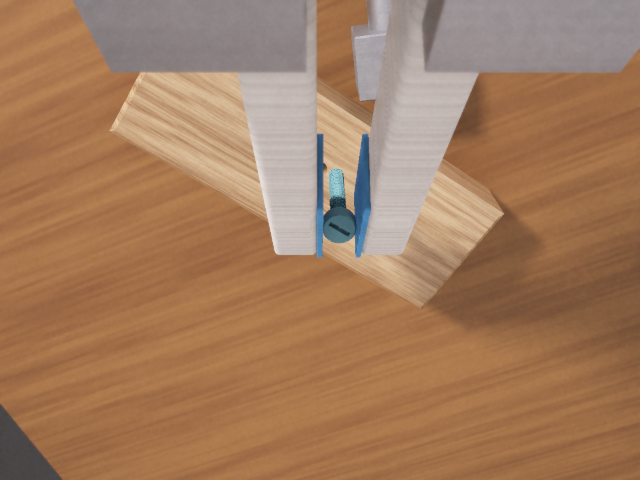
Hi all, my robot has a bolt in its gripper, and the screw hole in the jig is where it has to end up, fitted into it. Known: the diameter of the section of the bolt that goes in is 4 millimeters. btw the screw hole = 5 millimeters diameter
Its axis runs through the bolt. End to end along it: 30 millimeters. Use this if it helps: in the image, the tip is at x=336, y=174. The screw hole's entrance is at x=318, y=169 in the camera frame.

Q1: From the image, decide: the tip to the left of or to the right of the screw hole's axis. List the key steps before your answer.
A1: Tip at x=336, y=174, screw hole at x=318, y=169
Gap along the axis ≈ 11.2 mm
Pushed straight in, it lands at x=334, y=160
Its miss has a component of 16.8 px to the right
Scale that way ≈ 3.59 px/mm
Offset = 16.8 / 3.59 = 4.7 mm
So: right
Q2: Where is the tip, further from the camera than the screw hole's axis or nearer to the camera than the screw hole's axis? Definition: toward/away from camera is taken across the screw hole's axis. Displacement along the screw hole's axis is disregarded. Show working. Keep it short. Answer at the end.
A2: Tip at x=336, y=174, screw hole at x=318, y=169
Gap along the axis ≈ 11.2 mm
Pushed straight in, it lands at x=334, y=160
Its miss has a component of 8.9 px nearer to the camera
Scale that way ≈ 3.38 px/mm
Offset = 8.9 / 3.38 = 2.6 mm
So: nearer
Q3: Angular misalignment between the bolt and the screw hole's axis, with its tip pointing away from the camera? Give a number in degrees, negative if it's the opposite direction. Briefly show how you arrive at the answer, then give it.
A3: If it were straight, the bolt would be seen about 21° from end-on
It's seen about 23° from end-on
Its back end leans 23 - 21 = 2° further from the camera, so its tip points nearer to the camera
So: -2
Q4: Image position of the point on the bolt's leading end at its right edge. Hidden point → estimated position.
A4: x=343, y=174
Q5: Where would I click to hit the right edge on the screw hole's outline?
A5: x=327, y=169
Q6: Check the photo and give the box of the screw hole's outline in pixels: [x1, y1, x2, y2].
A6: [309, 161, 327, 178]
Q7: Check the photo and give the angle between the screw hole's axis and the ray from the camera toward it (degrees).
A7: 21°
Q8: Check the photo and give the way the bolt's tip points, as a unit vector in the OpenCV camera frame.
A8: [0.00, -0.47, 0.88]
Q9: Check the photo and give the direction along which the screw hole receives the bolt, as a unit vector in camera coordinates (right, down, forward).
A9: [0.00, -0.44, 0.90]
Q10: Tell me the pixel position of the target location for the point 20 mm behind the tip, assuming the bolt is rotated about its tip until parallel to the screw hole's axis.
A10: x=338, y=205
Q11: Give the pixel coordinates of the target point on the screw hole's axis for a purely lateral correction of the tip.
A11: x=318, y=184
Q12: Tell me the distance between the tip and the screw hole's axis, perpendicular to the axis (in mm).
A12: 5.4 mm
